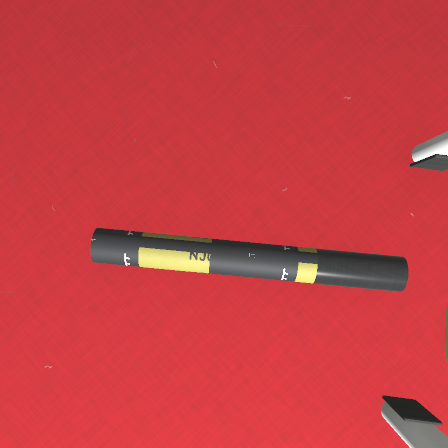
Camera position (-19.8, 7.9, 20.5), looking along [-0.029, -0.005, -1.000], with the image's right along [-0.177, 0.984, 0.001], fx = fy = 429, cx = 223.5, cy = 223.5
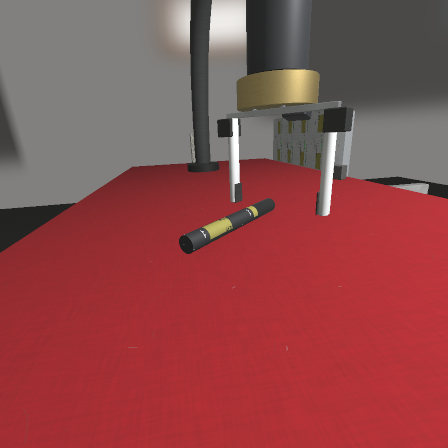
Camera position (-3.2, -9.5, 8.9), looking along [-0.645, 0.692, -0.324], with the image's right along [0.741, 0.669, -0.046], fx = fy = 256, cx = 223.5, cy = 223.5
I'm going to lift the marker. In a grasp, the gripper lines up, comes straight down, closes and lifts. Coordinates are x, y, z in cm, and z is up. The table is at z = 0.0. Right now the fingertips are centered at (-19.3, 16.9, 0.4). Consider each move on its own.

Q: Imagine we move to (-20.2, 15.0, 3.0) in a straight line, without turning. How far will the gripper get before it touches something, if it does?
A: All the way

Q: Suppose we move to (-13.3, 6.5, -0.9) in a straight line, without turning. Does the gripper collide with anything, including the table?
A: Yes

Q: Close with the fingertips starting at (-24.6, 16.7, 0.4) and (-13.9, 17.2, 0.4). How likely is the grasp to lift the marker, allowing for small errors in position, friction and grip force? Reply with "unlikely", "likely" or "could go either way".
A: could go either way

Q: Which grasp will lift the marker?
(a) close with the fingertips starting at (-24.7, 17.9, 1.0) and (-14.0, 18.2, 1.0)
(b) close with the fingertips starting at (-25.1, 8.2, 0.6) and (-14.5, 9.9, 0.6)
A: (b)

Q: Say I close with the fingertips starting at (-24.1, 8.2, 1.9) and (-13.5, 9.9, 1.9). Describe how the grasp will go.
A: The fingers miss it, and close on air.

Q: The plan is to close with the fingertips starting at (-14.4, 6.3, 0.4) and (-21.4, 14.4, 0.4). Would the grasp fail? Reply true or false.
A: false

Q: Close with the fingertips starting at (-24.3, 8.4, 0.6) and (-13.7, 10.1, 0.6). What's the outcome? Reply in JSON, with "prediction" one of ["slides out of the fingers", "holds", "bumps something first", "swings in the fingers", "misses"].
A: {"prediction": "holds"}

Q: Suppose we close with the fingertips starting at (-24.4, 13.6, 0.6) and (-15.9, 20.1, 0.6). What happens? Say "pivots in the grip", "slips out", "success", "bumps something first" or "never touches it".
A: slips out

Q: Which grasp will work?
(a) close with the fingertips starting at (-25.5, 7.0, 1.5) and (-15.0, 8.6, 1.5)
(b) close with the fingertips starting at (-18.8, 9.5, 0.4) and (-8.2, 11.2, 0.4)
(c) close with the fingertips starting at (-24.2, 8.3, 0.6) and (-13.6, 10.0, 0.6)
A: (c)

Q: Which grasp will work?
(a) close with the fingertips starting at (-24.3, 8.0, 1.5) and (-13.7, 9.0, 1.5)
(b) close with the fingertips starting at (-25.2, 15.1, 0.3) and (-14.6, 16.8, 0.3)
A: (b)
